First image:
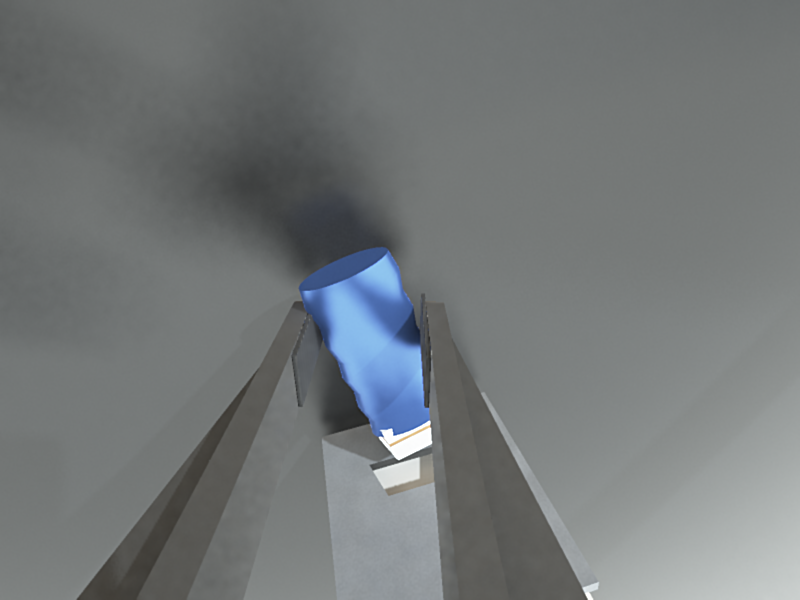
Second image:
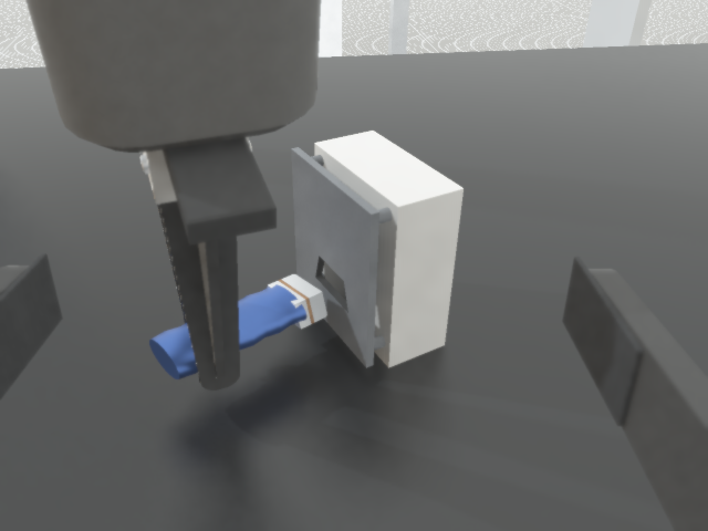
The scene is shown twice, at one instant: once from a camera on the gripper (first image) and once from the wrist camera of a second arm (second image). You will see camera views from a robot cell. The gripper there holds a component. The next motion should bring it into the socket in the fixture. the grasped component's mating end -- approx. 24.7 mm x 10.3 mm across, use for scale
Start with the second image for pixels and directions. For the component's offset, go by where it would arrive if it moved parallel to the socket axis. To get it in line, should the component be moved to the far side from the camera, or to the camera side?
To the camera side, 6.1 mm.
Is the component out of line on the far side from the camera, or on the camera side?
On the far side from the camera, 6.1 mm.
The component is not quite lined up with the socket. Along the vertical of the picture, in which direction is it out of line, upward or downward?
Downward
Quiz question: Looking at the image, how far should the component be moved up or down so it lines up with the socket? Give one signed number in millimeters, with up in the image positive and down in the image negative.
+1.7 mm
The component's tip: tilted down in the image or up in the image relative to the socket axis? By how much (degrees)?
up, 5.7°
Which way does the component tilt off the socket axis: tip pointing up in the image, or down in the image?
up
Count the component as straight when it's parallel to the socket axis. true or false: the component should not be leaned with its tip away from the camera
true
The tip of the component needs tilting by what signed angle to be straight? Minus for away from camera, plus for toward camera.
+8.8°
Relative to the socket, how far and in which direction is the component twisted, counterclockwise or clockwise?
It's twisted 3.8° counterclockwise.
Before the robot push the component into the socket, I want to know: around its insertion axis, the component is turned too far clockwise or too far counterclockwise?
Too far counterclockwise
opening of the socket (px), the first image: (416, 468)
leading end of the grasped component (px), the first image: (419, 435)
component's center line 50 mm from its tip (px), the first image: (365, 316)
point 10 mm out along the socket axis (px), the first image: (412, 447)
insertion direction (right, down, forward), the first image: [0.14, 0.85, 0.50]
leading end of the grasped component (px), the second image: (309, 292)
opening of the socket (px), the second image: (331, 281)
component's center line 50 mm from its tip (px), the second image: (201, 341)
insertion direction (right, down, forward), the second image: [0.86, -0.27, 0.42]
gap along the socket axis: 8.4 mm
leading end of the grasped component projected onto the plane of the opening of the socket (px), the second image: (327, 286)
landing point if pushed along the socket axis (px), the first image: (422, 453)
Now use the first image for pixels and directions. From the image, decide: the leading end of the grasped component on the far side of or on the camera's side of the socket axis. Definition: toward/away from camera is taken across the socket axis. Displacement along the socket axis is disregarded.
far side
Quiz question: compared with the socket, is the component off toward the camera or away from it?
Away from it
